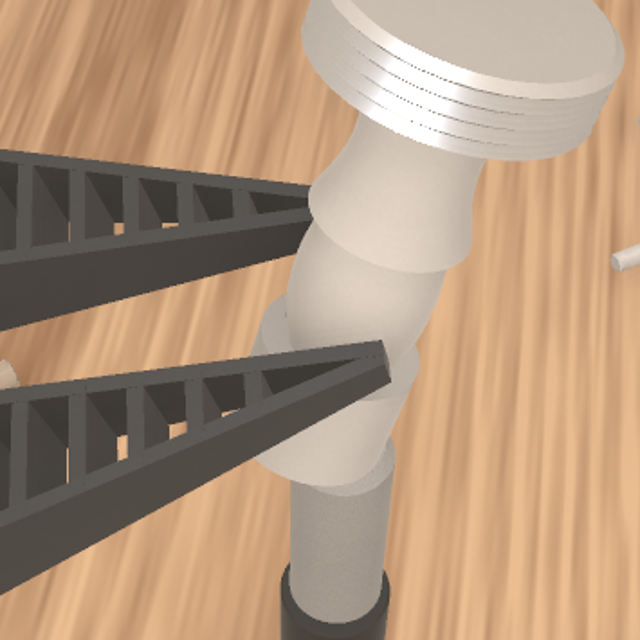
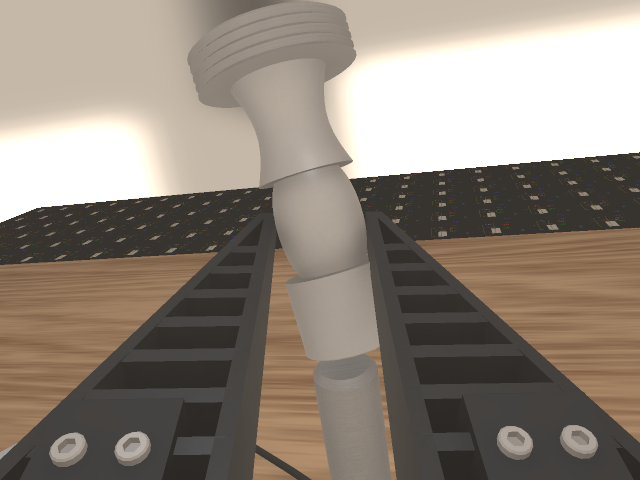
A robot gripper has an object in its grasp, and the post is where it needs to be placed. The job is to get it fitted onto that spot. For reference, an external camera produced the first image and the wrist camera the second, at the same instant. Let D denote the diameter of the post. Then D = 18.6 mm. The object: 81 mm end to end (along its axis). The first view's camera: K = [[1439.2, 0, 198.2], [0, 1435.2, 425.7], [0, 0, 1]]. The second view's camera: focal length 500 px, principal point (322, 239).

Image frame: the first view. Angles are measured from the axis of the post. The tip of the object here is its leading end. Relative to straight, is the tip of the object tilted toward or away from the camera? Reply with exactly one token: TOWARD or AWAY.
TOWARD
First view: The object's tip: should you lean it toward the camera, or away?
away
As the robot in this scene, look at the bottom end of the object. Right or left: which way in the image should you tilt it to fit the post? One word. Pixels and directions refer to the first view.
right
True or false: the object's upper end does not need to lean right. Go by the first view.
true
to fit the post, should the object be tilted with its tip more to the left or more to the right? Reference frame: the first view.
right
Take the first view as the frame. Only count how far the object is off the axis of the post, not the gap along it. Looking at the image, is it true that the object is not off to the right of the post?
Yes
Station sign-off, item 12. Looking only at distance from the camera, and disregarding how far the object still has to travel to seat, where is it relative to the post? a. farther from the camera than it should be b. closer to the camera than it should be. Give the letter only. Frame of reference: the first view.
b
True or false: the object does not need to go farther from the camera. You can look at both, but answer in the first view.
False
